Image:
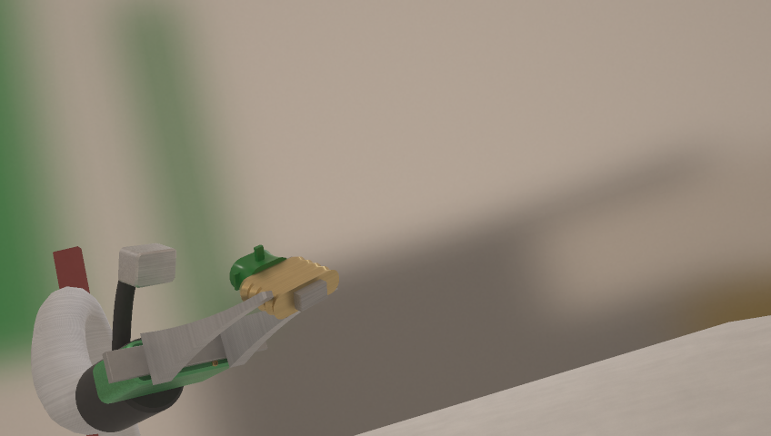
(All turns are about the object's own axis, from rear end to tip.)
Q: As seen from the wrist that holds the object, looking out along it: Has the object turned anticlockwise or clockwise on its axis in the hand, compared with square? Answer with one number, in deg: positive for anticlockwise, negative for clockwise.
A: -17

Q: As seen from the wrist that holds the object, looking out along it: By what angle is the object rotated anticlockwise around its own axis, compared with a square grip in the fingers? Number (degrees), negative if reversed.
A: -17

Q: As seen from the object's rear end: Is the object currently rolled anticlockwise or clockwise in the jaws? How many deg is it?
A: clockwise, 17°

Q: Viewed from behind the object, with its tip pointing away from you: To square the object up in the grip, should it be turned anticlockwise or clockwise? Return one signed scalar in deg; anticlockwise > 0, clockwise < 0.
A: 17
